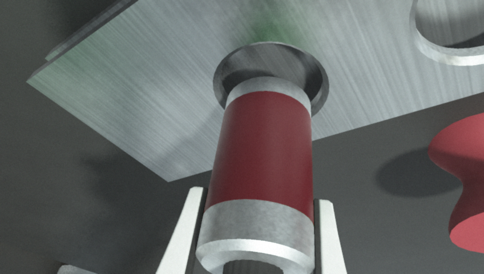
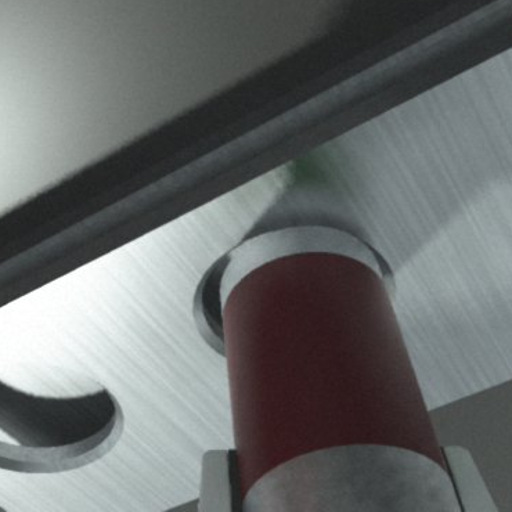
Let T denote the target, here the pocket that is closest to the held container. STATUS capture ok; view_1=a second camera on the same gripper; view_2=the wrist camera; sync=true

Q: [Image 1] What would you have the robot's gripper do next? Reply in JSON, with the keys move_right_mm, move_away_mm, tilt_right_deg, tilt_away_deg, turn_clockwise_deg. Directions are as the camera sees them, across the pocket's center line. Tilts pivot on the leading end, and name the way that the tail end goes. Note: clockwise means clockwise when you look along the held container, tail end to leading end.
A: {"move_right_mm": 0.1, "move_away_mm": -7.6, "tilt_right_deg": 0, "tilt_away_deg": 0, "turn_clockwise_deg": 0}
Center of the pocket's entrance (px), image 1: [269, 91]
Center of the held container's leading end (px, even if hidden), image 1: [268, 105]
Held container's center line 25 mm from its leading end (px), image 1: [263, 156]
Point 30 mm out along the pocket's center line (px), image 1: [263, 155]
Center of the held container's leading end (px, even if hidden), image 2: [298, 280]
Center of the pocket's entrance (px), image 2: [294, 305]
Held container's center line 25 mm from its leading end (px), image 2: [318, 376]
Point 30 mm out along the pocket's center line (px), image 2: [317, 424]
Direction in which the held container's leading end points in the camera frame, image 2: [-0.03, -0.60, 0.80]
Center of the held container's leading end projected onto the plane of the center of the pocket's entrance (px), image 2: [298, 279]
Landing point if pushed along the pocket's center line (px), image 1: [268, 105]

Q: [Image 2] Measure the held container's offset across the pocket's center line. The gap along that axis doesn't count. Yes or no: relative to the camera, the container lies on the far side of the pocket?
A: No

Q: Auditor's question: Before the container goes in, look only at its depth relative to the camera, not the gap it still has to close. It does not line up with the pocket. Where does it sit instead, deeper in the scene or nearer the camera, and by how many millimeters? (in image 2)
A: Nearer the camera, 7.3 mm
